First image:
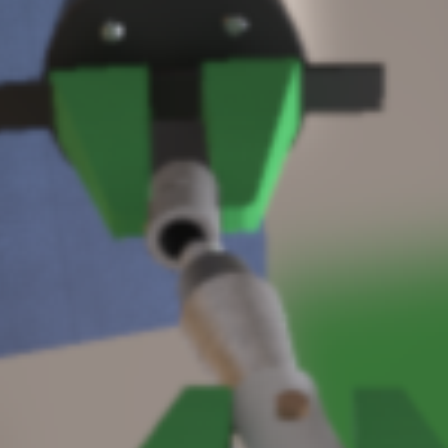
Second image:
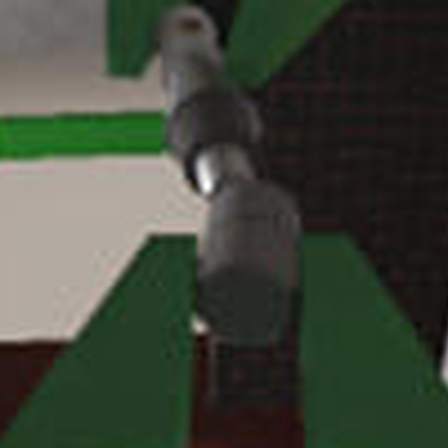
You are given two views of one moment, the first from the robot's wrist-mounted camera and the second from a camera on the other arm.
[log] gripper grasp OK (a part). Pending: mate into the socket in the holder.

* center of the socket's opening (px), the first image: (182, 240)
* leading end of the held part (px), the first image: (202, 260)
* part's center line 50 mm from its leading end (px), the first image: (270, 401)
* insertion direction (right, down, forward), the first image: [-0.06, -0.59, 0.81]
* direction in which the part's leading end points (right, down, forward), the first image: [-0.27, -0.56, 0.79]
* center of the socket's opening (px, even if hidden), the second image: (253, 220)
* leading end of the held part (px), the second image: (231, 194)
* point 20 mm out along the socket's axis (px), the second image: (258, 163)
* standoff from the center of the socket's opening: 8.8 mm
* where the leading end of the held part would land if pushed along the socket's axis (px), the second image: (228, 220)
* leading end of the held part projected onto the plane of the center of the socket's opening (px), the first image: (202, 240)
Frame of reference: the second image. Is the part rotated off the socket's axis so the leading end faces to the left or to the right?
right
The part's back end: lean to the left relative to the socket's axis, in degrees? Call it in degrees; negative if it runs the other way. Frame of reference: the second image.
12
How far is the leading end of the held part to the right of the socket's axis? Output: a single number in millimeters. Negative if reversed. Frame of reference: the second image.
-4.1
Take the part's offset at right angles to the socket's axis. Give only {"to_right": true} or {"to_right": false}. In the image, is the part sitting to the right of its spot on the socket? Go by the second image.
{"to_right": false}
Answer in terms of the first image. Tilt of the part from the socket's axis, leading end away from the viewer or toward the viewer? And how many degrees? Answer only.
away, 1°
